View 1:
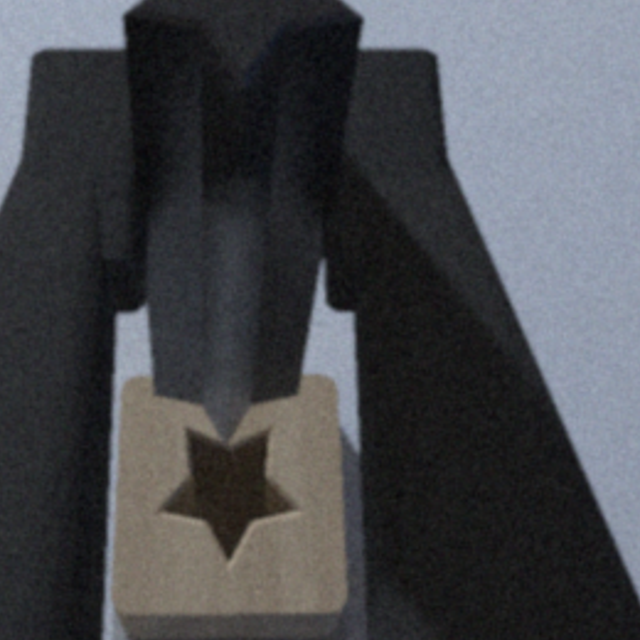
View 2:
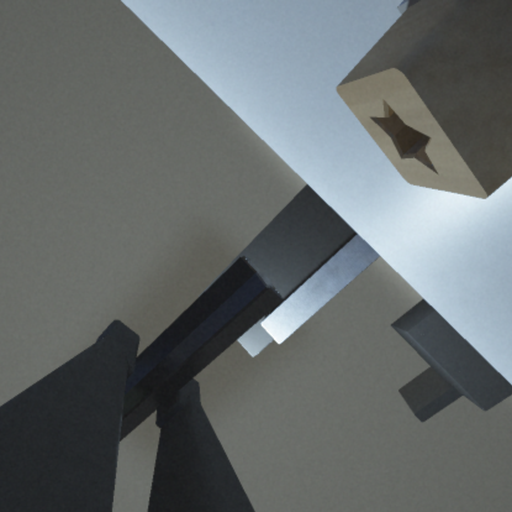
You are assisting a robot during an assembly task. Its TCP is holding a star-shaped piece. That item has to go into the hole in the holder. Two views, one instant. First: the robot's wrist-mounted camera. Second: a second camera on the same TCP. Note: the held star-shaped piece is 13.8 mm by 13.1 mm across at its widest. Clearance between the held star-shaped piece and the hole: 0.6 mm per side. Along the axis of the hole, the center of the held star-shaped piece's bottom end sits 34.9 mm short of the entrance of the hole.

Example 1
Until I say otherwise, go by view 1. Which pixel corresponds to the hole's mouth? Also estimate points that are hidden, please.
x=229, y=488

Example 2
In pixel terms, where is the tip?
x=226, y=374

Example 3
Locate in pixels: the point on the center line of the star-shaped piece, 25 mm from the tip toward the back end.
x=231, y=260

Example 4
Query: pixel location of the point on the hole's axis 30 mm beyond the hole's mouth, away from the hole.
x=228, y=407

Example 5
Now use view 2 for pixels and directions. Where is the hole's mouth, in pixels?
x=404, y=138

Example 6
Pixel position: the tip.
x=261, y=274

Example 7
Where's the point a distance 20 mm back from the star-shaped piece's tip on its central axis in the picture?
x=197, y=334

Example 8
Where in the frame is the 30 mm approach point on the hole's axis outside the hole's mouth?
x=280, y=259

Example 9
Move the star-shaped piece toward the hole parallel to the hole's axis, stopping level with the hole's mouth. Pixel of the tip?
x=400, y=138

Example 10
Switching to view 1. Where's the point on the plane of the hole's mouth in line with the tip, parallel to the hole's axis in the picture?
x=228, y=474

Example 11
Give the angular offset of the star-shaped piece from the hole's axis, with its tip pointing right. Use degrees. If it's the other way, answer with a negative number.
-1

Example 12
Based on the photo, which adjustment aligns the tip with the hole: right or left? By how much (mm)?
0.2 mm right

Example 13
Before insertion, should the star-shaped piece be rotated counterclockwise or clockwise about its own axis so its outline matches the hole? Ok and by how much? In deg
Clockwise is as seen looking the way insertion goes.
0°

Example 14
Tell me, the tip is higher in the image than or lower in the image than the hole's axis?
Higher

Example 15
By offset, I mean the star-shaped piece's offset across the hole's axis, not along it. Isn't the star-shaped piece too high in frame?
Yes

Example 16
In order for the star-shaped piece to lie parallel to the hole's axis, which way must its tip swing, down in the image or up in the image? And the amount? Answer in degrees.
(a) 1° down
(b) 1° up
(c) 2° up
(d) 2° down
c

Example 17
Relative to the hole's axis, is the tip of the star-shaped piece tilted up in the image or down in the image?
Down

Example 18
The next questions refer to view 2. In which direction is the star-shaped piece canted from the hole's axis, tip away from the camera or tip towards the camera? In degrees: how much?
1° towards

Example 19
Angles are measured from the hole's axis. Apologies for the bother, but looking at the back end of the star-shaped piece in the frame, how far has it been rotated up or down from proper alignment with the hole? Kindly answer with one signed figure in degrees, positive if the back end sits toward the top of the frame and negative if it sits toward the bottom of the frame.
+2°
